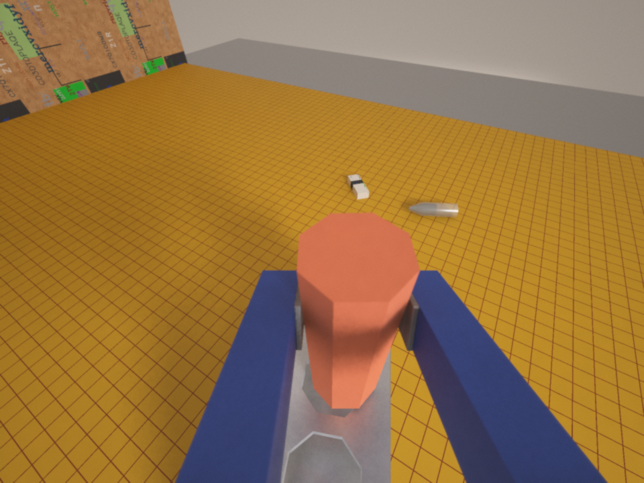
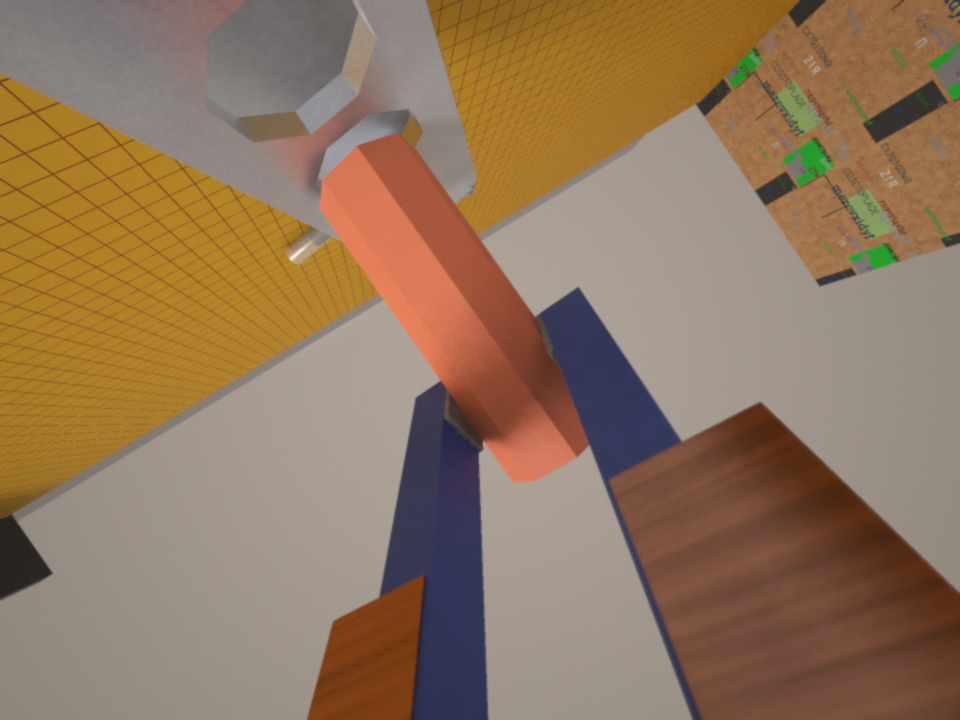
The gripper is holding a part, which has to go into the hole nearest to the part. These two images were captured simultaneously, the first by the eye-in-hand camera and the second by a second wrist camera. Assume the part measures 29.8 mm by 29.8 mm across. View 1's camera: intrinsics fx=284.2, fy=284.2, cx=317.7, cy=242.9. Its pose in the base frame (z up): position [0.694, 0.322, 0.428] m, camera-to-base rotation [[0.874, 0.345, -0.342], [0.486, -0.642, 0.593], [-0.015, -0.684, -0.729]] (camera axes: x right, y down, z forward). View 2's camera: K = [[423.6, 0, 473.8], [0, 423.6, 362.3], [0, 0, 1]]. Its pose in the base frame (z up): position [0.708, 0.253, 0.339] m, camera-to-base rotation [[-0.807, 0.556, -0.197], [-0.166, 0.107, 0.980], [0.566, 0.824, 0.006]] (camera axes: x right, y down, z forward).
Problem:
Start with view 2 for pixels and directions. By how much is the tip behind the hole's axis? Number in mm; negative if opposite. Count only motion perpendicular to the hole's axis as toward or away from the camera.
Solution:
+2

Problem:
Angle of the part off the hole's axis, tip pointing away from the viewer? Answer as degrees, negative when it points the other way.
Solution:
+1

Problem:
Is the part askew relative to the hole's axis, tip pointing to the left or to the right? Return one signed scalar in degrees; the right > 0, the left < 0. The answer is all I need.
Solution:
-1

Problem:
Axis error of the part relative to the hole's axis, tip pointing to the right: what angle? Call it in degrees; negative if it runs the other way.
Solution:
-1
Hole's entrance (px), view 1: (334, 378)
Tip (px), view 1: (343, 374)
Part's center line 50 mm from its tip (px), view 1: (348, 328)
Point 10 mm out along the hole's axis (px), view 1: (335, 371)
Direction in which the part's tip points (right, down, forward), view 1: [0.03, 0.68, 0.73]
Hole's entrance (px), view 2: (371, 157)
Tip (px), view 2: (368, 178)
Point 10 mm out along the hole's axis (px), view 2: (391, 187)
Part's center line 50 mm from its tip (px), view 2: (470, 322)
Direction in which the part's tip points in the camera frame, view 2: [-0.58, -0.82, 0.01]
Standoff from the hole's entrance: 3 mm
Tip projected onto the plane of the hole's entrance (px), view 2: (362, 169)
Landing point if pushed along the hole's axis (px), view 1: (343, 376)

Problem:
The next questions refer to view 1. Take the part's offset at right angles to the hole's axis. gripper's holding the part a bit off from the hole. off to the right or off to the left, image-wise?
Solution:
to the right

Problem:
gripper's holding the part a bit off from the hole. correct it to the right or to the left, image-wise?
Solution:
to the left

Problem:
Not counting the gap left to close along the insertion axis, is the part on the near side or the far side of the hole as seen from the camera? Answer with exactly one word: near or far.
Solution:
far

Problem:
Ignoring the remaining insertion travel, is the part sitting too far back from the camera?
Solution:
Yes.
